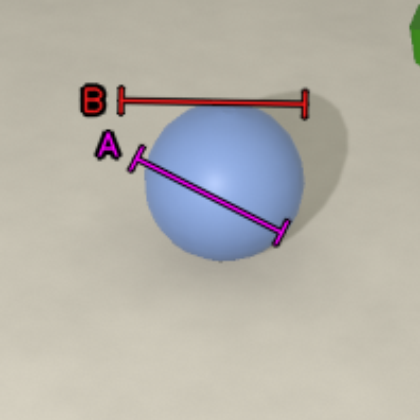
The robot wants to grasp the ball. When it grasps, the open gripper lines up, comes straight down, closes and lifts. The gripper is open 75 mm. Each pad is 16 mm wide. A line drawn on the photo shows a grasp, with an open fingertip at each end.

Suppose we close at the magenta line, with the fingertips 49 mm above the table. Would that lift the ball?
No.
